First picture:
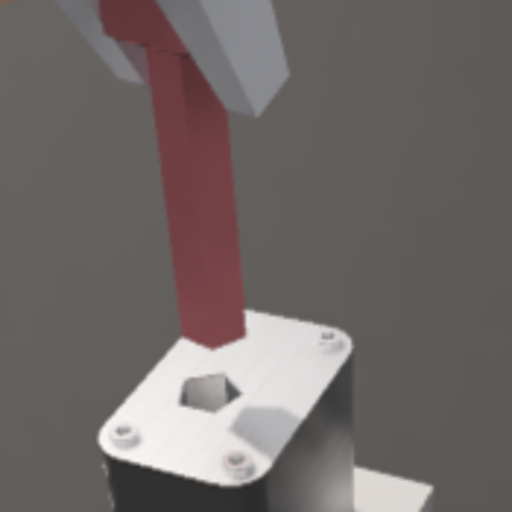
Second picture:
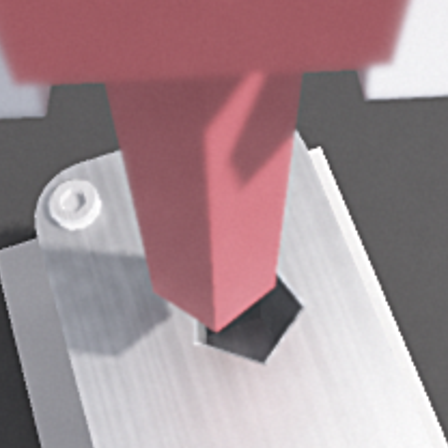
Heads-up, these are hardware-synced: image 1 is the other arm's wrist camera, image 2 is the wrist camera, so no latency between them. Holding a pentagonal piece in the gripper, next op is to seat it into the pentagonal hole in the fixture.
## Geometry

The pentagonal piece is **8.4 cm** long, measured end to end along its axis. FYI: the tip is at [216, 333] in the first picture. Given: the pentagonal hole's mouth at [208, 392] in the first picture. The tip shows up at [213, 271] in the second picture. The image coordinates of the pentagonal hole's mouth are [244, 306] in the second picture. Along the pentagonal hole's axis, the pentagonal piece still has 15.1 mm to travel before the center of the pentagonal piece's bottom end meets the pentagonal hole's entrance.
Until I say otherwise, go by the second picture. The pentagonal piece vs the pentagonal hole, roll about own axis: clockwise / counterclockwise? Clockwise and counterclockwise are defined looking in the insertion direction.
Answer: clockwise

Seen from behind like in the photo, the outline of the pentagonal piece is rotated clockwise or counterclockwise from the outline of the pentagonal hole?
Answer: clockwise

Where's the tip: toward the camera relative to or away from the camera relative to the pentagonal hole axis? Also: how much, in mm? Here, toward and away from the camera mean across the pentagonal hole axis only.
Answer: toward, 0.5 mm

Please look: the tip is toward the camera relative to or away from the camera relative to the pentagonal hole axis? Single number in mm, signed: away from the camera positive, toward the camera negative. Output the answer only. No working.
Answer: -0.5

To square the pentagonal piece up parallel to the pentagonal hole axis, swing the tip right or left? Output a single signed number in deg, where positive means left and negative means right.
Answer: -1

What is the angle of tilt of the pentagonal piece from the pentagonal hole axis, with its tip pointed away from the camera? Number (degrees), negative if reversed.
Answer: 1
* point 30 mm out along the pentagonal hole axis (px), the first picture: [195, 261]
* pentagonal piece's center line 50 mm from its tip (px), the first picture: [188, 78]
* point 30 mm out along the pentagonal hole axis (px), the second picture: [240, 211]
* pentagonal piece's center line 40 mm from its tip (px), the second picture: [204, 91]
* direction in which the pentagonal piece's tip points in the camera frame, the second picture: [0.03, 0.45, 0.89]
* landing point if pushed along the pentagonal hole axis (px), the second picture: [218, 312]
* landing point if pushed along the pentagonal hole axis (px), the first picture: [222, 396]

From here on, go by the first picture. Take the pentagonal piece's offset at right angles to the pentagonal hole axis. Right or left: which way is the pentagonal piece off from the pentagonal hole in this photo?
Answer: It's off to the right.

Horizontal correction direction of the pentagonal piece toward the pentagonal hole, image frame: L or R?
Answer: L
